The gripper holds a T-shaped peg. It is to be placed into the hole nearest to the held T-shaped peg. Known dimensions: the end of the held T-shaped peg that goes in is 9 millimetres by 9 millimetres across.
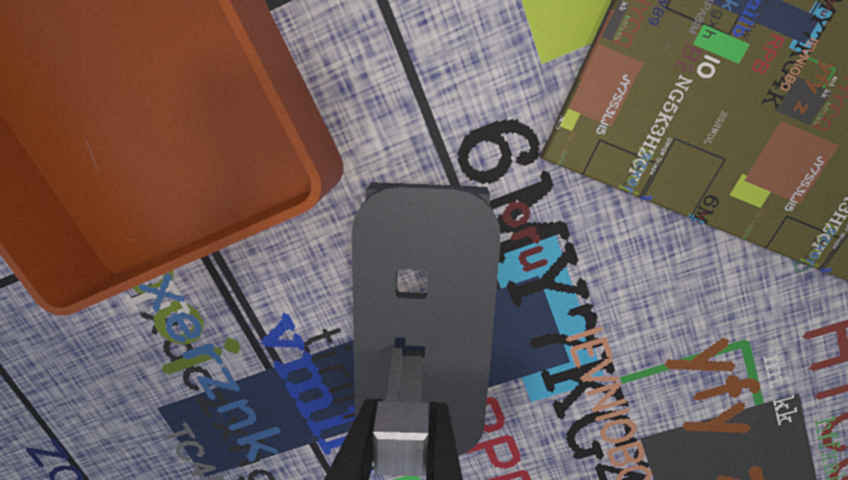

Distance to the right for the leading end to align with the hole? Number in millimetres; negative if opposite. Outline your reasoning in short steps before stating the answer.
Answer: Leading end at [407, 359], hole at [409, 351]
Gap along the axis ≈ 1.9 mm
Pushed straight in, it lands at [408, 356]
Its miss has a component of 0.9 px to the left
Scale that way ≈ 3.15 px/mm
Offset = 0.9 / 3.15 = 0.3 mm
Answer: 0.3

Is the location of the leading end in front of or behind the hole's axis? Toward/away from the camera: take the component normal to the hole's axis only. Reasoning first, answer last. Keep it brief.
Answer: Leading end at [407, 359], hole at [409, 351]
Gap along the axis ≈ 1.9 mm
Pushed straight in, it lands at [408, 356]
Its miss has a component of 5.0 px away from the viewer
Scale that way ≈ 2.74 px/mm
Offset = 5.0 / 2.74 = 1.8 mm
Answer: behind

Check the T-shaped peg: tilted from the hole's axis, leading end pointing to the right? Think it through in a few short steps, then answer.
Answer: Leading end at [407, 359]
30 mm back along its center line: [402, 425]
If it were straight, that would be at [398, 424]
The difference has a component of 4.4 px to the right
At about 3.92 px/mm, that's 4.4 / 3.92 = 1.1 mm
Its back end leans asin(1.1 / 30) = 2° that way, so its leading end points to the left
Answer: no

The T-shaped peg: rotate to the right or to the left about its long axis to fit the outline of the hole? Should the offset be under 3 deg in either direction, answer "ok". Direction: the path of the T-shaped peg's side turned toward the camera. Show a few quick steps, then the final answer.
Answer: Across its leading end, its midline runs from [395, 359] to [420, 360]
Matched to the hole, that would run from [395, 359] to [420, 360]
So it's rolled about 0°
Answer: ok

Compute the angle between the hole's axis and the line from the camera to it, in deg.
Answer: 32

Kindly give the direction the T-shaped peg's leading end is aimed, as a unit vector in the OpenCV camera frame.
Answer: [0.01, -0.32, 0.95]
